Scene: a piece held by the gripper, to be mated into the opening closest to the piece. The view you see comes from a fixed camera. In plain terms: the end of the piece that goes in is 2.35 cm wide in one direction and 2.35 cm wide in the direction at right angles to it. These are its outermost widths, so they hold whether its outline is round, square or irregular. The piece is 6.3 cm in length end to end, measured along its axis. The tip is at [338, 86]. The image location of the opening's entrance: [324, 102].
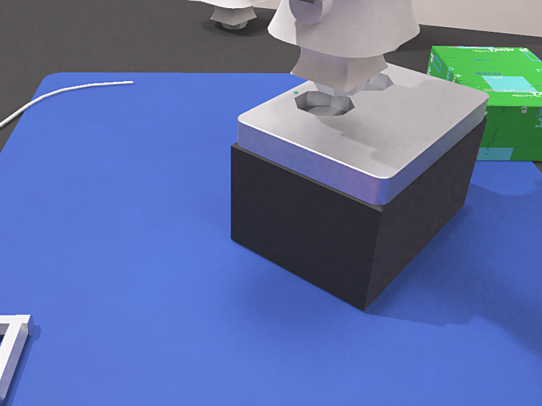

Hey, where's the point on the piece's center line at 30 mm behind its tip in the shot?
[345, 14]
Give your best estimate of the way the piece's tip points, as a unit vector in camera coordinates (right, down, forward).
[-0.03, 0.81, 0.58]
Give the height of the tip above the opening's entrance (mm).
9.5 mm
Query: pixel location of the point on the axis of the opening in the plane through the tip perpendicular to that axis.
[326, 82]
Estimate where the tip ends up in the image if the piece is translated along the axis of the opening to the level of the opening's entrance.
[336, 106]
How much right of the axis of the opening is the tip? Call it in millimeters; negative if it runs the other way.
5.3
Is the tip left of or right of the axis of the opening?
Right
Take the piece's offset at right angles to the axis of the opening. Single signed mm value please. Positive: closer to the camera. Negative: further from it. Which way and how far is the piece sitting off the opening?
3.0
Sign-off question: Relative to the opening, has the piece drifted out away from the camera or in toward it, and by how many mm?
In toward the camera, 3.0 mm
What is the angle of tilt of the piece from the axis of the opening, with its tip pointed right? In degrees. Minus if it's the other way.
1
